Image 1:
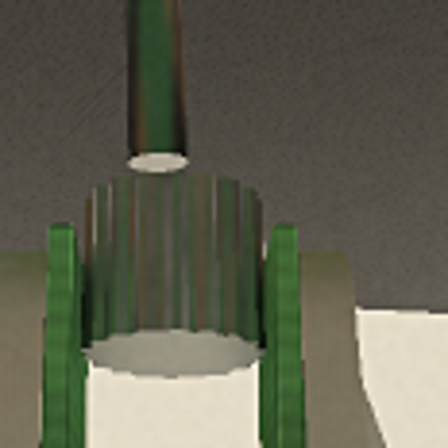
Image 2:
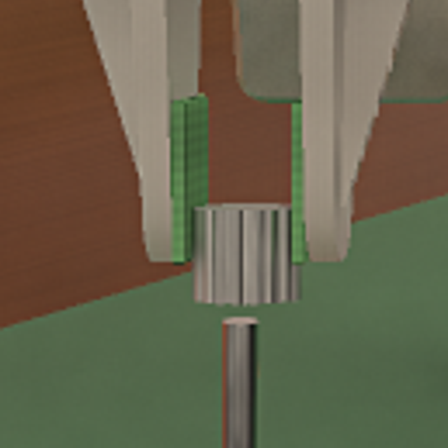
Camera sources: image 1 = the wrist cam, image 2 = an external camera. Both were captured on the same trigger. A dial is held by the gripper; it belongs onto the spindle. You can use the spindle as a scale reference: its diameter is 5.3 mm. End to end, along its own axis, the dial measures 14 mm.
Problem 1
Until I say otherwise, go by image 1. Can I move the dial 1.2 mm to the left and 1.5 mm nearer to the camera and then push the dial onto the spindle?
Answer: No. Tilt the dial's rear end 7 degrees further from the camera, pivoting on its leading end. Then make that move, and slide it straight on.
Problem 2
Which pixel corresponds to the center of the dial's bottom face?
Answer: x=173, y=206
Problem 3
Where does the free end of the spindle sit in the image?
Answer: x=158, y=162
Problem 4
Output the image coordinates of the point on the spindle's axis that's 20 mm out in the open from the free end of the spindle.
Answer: x=164, y=385
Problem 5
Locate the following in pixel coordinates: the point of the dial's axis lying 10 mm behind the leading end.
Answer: x=173, y=312
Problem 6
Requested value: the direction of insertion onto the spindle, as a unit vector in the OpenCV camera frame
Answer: [-0.03, -0.97, 0.24]
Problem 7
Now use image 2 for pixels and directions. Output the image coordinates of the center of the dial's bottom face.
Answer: x=247, y=299
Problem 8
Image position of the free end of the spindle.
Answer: x=240, y=321
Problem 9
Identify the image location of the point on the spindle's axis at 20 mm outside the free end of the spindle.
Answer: x=241, y=190
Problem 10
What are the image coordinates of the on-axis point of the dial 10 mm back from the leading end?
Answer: x=247, y=232
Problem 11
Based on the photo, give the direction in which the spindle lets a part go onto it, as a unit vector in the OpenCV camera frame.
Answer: [-0.03, 0.99, 0.11]
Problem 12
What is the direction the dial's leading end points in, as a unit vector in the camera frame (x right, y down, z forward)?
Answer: [0.00, 1.00, -0.01]
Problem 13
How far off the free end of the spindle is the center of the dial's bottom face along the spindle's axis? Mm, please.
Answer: 3.7 mm
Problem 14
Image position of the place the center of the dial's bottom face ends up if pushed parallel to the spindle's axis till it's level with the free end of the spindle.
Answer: x=247, y=323
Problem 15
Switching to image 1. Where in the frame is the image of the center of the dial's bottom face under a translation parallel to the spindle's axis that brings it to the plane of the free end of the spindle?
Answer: x=172, y=167
